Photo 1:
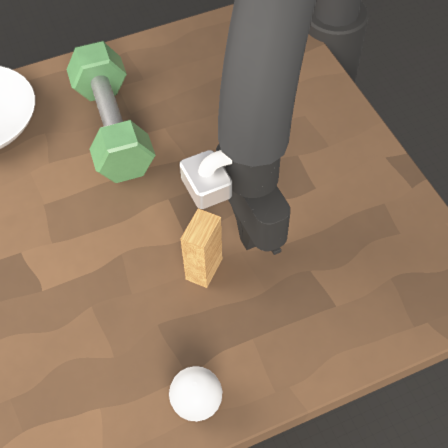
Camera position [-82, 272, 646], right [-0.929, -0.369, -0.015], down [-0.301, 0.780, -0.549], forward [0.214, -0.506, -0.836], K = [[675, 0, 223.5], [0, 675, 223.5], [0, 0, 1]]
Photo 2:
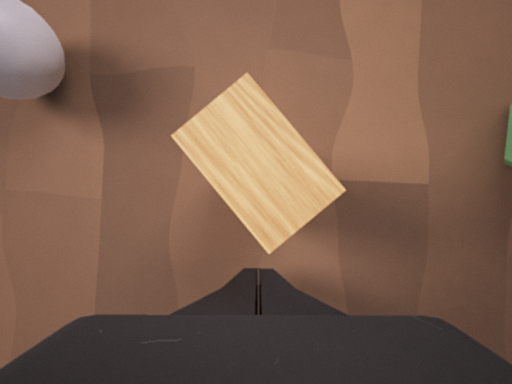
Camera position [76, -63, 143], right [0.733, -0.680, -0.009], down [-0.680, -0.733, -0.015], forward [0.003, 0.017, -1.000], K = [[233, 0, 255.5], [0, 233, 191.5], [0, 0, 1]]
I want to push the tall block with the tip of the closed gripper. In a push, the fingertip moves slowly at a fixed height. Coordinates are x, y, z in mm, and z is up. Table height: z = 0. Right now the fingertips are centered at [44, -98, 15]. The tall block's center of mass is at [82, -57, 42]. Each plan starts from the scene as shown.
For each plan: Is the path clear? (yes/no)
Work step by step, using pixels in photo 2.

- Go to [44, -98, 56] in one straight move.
Path of the gripper's tip: [258, 282] to [258, 323]
Height above the table: 15 mm to 56 mm
Nothing is in the way.
Answer: yes

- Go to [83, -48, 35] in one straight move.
Path of the gripper's tip: [258, 282] to [247, 162]
Height above the table: 15 mm to 35 mm
After 21 mm, a finger hits the tall block at [268, 253].
Answer: no

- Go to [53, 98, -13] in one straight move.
Path of the gripper's tip: [258, 282] to [72, 45]
Height above the table: 15 mm to -13 mm
After 21 mm, the body of the gripper hits the tall block at [268, 250].
Answer: no

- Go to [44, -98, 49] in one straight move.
Path of the gripper's tip: [258, 282] to [258, 314]
Height above the table: 15 mm to 49 mm
Nothing is in the way.
Answer: yes
